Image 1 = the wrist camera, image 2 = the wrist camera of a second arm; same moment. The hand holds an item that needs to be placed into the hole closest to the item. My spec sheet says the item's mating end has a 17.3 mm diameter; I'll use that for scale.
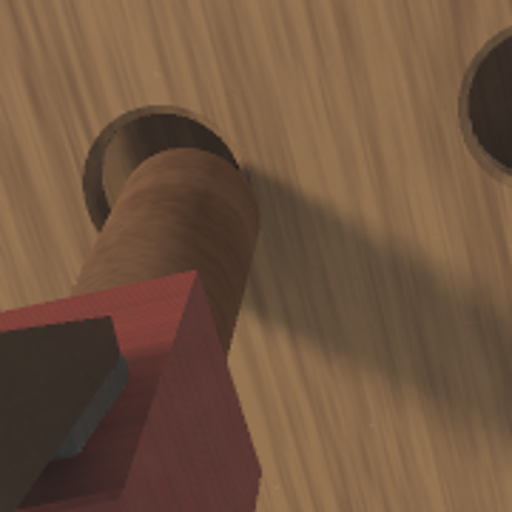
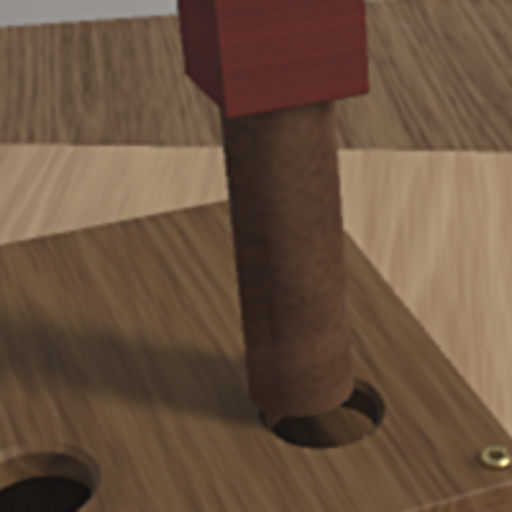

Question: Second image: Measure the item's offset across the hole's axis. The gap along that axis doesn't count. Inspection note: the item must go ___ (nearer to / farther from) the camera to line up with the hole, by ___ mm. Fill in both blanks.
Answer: Nearer to, 2.2 mm
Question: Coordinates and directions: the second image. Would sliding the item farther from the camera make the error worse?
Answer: Yes
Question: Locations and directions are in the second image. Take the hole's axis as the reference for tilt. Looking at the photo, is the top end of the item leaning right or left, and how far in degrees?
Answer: Left, 2°
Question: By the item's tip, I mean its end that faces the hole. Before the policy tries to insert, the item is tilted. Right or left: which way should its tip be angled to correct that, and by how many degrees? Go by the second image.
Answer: Left, 2 degrees
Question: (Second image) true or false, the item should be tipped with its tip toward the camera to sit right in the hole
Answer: false
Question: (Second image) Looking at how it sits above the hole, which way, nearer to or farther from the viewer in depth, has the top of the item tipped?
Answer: Away from the viewer
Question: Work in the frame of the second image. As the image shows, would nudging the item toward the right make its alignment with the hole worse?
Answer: No
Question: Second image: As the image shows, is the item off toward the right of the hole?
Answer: No
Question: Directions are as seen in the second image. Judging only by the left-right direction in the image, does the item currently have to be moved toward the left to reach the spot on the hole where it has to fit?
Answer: No
